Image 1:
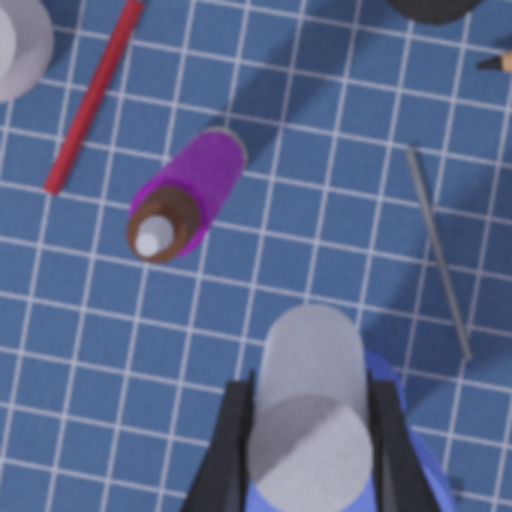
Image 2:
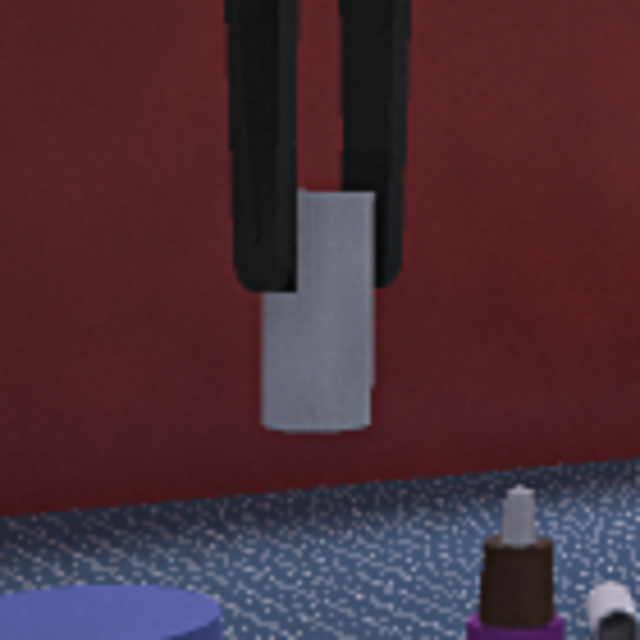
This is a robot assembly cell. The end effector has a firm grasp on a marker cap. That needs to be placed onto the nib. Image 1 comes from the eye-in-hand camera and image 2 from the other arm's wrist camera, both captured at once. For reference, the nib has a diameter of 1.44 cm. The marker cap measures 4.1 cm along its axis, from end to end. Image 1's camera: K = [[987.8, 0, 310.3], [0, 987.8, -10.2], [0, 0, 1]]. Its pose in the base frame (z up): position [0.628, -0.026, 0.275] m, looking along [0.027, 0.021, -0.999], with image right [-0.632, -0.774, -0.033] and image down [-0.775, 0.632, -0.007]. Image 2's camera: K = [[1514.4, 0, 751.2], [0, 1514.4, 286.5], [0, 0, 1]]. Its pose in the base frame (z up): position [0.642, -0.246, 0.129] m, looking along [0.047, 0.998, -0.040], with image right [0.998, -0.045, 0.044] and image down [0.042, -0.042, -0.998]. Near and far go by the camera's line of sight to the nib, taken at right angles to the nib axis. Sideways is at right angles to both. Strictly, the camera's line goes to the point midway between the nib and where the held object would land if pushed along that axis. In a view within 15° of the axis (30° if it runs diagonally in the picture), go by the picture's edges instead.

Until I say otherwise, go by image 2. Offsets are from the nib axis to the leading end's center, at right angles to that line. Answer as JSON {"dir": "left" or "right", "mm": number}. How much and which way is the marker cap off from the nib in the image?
{"dir": "left", "mm": 36.3}
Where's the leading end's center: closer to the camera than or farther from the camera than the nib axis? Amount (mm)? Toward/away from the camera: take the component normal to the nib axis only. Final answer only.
10.1 mm closer
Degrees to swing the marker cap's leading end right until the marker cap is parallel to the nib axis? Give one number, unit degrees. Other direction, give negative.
-1
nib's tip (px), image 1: (147, 244)
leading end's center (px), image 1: (313, 351)
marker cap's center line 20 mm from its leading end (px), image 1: (312, 396)
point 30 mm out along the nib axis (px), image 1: (112, 288)
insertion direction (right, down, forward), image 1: [0.03, 0.01, 1.00]
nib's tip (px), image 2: (520, 489)
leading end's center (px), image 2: (317, 424)
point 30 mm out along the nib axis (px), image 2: (526, 329)
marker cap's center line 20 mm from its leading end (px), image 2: (318, 310)
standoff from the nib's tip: 13.0 mm
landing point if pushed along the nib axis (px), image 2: (314, 498)
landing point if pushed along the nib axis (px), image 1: (315, 328)
